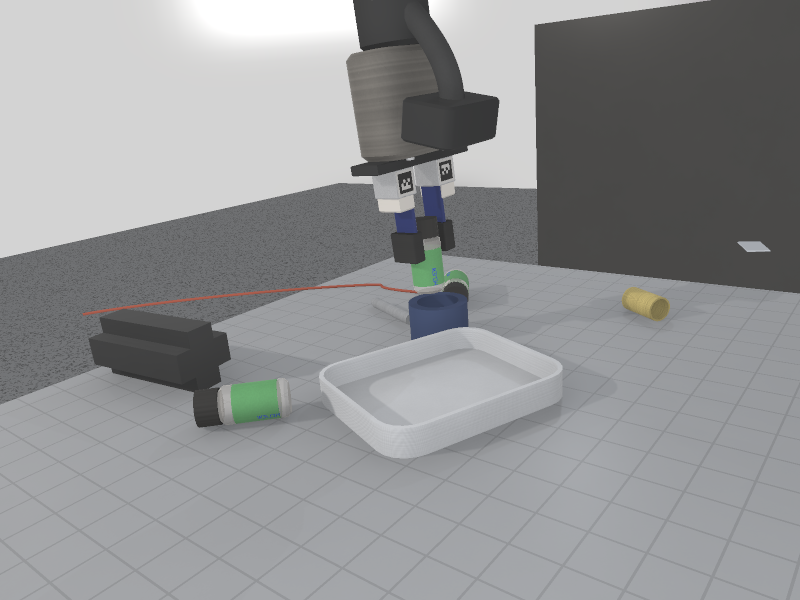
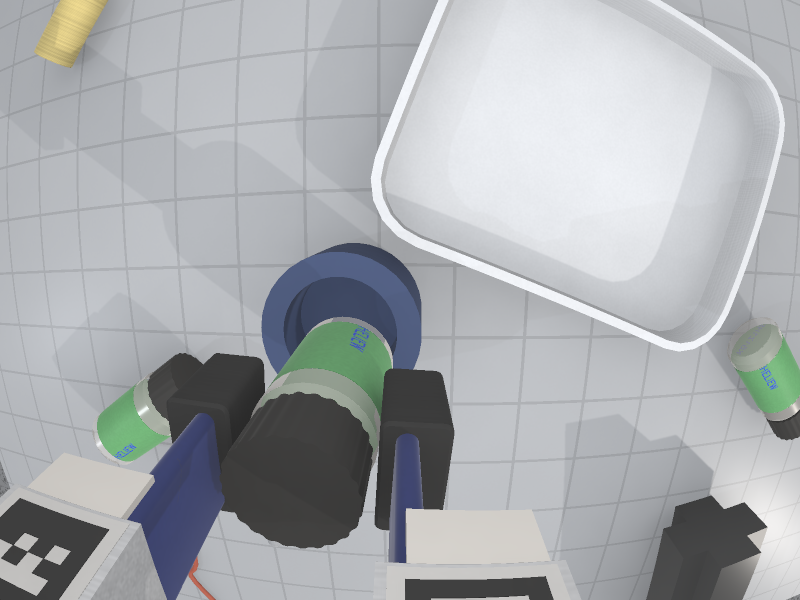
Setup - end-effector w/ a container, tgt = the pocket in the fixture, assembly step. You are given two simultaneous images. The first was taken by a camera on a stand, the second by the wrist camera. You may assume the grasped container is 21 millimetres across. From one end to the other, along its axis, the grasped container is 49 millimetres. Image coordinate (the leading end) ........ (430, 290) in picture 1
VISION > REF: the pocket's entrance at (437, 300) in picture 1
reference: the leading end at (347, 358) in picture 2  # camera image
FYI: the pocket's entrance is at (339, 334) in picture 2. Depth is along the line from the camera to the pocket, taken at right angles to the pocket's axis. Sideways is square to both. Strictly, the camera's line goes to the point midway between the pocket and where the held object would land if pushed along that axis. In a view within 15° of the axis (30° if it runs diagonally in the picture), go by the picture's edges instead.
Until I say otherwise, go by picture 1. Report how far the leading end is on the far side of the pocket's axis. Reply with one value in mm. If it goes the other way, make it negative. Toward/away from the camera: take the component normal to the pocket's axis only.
0
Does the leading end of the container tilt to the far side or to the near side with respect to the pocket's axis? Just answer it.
Near side
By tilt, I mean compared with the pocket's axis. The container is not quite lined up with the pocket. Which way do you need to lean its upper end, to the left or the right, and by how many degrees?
To the right, 3°
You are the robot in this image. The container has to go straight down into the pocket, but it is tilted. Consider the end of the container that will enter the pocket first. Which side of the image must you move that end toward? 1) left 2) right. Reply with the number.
1
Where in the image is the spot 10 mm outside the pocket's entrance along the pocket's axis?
(436, 286)
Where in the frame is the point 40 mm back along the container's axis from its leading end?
(423, 231)
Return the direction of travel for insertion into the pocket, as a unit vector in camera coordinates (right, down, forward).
[0.08, 0.95, 0.31]
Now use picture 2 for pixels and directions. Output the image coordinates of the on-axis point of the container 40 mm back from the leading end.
(303, 461)
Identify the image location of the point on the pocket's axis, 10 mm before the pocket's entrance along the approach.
(331, 346)
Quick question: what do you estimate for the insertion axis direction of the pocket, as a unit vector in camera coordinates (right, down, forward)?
[0.05, -0.20, 0.98]
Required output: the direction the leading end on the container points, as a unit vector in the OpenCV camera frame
[0.06, -0.27, 0.96]
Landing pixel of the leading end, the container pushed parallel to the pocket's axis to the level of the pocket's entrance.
(352, 348)
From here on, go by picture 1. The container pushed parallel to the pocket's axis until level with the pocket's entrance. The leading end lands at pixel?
(430, 301)
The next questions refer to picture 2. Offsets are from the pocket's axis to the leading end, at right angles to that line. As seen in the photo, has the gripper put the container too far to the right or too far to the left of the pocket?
It has put it too far to the right.
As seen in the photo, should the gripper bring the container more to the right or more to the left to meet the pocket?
It should bring it more to the left.
